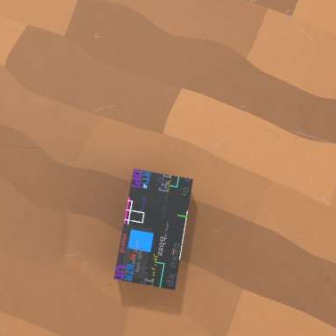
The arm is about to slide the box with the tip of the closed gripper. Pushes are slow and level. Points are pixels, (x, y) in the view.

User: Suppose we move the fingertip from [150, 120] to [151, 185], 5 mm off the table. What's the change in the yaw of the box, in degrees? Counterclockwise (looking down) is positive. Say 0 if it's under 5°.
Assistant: 0
